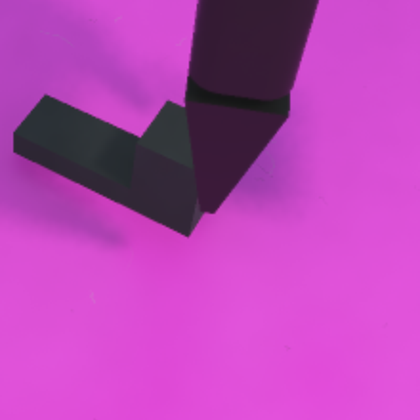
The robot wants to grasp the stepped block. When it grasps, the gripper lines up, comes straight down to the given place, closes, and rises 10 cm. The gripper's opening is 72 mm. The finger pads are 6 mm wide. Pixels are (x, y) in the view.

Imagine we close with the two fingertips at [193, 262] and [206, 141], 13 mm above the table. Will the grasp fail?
No
